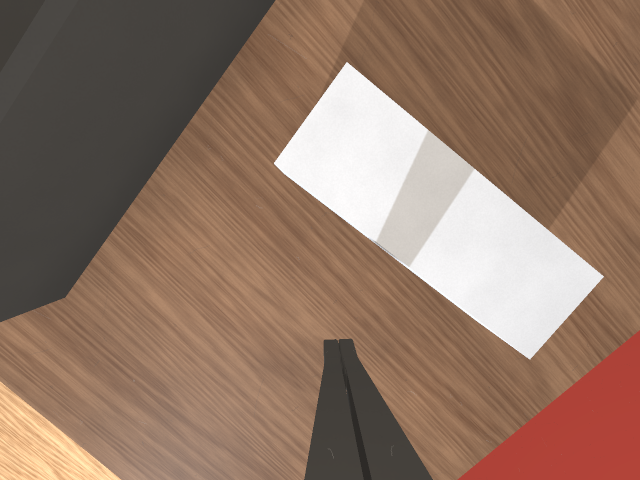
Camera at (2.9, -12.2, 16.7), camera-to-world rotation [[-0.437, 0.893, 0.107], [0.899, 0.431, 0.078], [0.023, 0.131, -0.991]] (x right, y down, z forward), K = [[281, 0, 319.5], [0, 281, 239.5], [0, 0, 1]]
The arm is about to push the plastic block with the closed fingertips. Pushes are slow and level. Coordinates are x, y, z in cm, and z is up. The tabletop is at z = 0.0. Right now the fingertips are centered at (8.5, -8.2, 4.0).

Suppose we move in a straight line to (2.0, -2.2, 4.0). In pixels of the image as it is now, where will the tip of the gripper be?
(513, 280)

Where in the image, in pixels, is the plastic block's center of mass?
(425, 219)

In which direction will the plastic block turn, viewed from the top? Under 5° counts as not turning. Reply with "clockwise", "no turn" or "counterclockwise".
counterclockwise

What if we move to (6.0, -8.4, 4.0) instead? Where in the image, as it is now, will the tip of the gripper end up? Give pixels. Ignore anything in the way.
(357, 299)

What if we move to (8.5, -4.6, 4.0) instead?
(403, 375)

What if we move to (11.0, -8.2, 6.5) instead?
(315, 430)

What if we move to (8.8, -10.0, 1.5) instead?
(302, 314)

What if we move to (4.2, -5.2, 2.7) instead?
(423, 286)
